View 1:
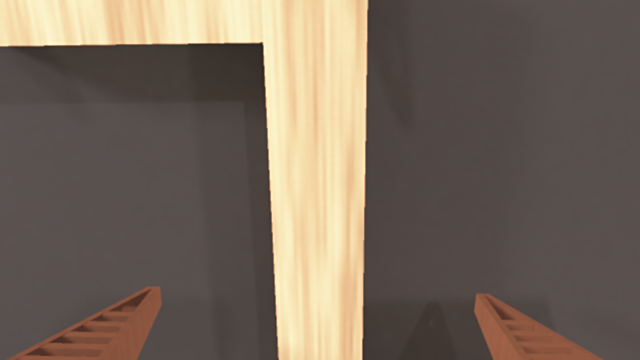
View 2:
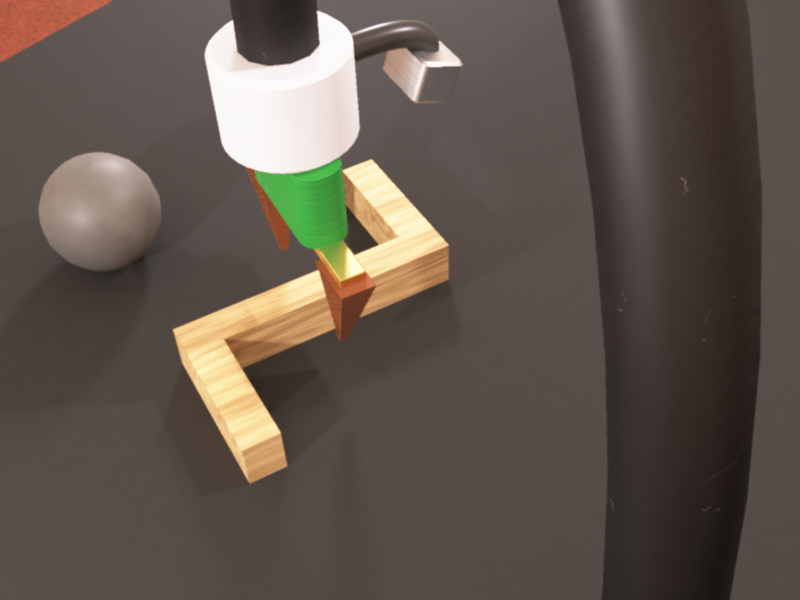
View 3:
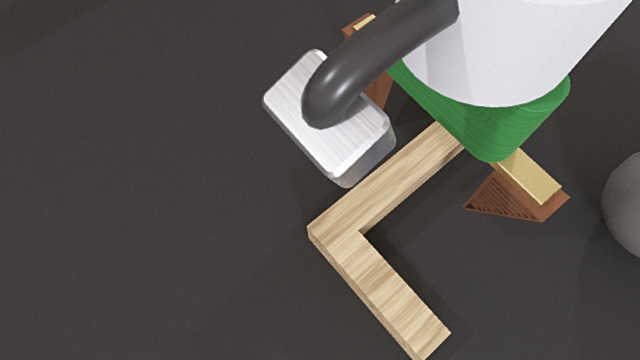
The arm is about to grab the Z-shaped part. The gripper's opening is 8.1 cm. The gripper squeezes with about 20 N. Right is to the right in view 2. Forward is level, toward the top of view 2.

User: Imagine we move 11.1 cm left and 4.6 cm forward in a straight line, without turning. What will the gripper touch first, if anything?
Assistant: The Z-shaped part
